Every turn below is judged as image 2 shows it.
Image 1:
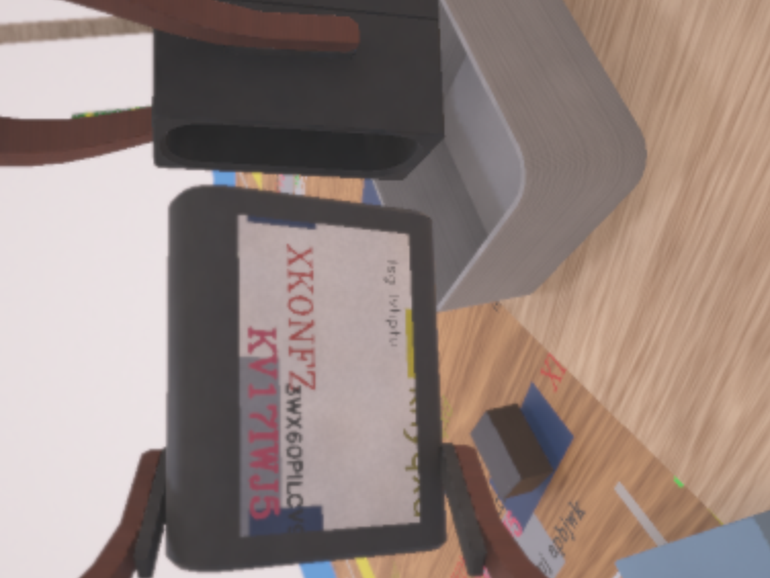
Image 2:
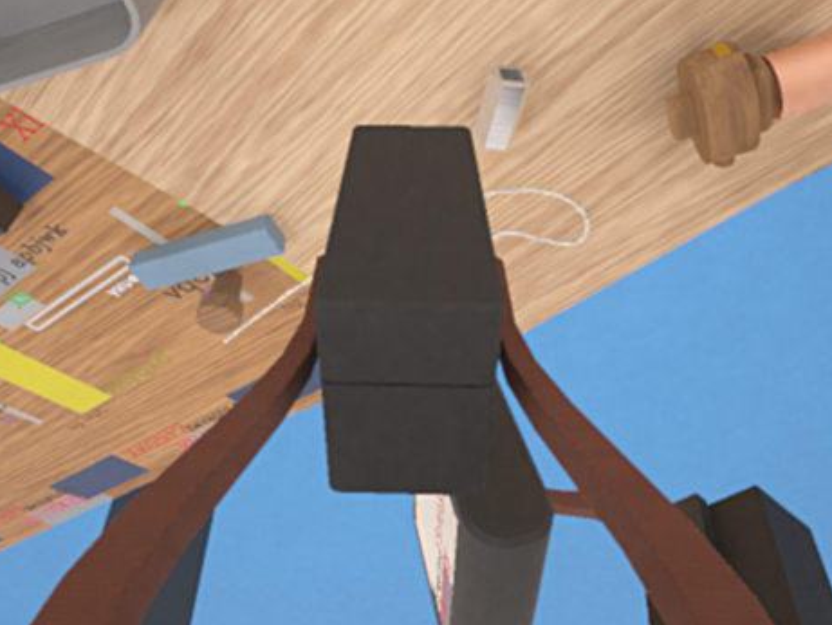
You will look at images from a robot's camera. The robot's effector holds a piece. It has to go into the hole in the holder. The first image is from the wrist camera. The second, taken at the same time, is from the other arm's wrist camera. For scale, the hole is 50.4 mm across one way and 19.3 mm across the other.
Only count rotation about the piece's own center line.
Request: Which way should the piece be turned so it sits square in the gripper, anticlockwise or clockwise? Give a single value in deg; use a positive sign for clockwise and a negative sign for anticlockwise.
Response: 25
